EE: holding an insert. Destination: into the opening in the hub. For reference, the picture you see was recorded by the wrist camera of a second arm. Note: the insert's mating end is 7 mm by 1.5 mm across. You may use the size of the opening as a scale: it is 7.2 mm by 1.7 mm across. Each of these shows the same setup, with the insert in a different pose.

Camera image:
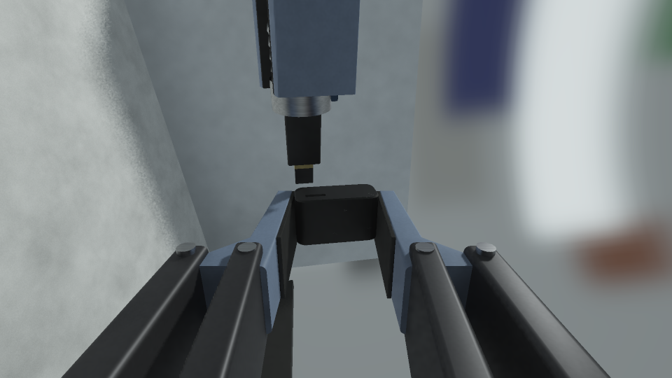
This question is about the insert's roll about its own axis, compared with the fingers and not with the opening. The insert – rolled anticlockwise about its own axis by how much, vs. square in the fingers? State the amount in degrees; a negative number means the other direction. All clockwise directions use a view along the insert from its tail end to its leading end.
-13
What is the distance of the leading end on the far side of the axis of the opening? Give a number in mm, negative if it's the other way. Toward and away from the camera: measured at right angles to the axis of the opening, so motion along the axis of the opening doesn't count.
11.8
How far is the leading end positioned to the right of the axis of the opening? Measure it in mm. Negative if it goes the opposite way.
-4.0
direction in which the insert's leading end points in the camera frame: [-0.05, 0.72, 0.69]

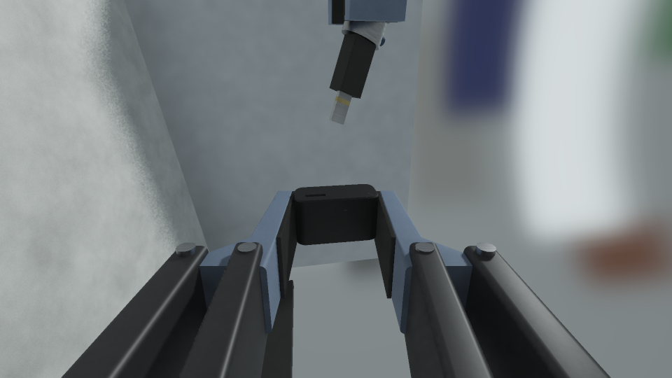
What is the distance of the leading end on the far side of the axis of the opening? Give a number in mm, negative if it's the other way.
24.6
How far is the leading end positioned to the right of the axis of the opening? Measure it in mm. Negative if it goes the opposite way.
8.1
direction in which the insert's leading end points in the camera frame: [-0.29, 0.94, 0.15]

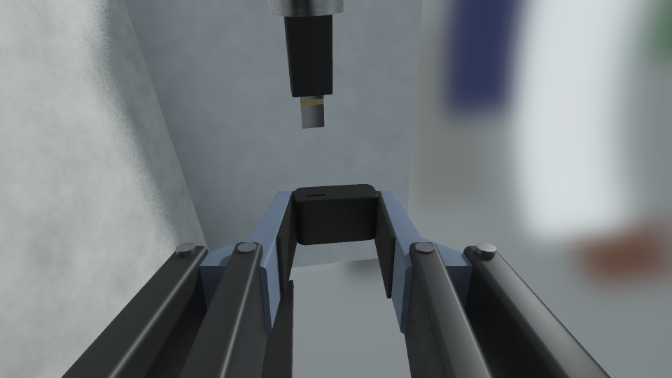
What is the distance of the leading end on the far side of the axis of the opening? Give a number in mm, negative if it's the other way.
-4.4
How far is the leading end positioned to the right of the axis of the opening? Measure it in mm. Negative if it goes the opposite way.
-0.2
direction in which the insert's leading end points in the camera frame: [0.00, 0.76, 0.65]

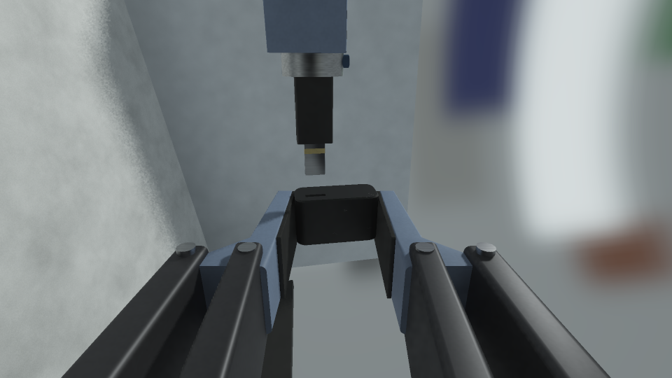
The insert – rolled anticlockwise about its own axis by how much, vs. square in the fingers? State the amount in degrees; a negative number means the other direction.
11
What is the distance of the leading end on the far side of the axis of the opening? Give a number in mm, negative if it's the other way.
0.0
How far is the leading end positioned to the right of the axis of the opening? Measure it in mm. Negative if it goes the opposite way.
0.0
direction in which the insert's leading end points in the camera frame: [-0.01, 0.92, 0.39]

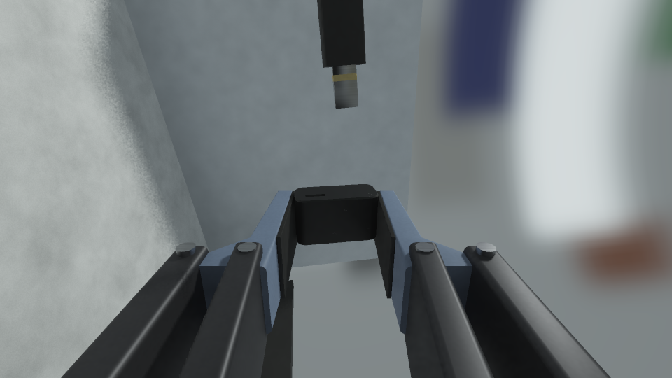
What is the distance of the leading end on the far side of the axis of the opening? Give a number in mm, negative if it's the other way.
-6.8
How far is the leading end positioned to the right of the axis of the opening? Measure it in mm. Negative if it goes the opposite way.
10.3
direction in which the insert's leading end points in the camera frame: [0.08, 0.95, 0.31]

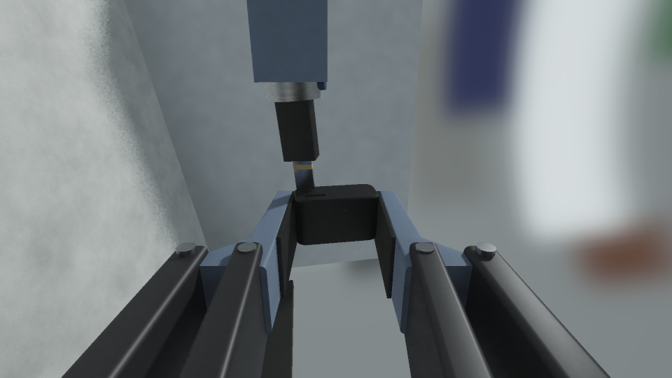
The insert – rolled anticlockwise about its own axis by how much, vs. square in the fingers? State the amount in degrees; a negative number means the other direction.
-19
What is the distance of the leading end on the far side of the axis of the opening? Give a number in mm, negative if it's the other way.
5.9
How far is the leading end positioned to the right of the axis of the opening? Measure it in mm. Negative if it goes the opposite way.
-3.4
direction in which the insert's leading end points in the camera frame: [0.08, 0.91, 0.40]

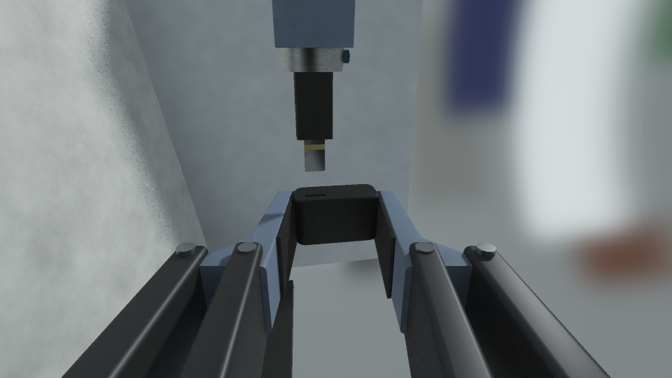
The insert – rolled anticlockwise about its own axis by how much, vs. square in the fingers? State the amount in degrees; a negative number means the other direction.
0
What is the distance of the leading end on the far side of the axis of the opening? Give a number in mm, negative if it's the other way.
0.0
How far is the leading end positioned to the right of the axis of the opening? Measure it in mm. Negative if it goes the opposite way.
0.0
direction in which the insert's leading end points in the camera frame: [-0.01, 0.92, 0.39]

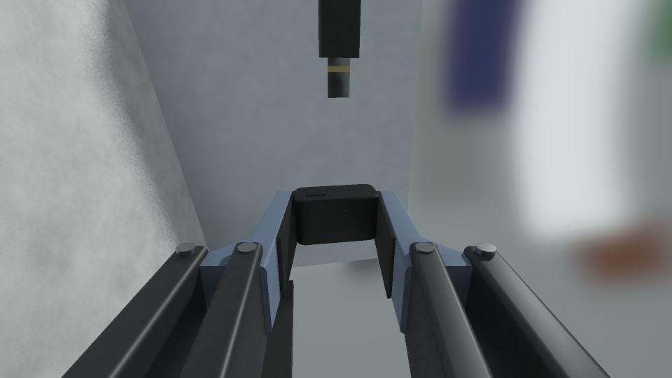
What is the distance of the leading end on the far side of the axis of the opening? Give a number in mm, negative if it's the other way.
1.1
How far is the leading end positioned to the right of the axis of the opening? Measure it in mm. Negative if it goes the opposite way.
7.9
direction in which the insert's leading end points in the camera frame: [-0.01, 0.92, 0.39]
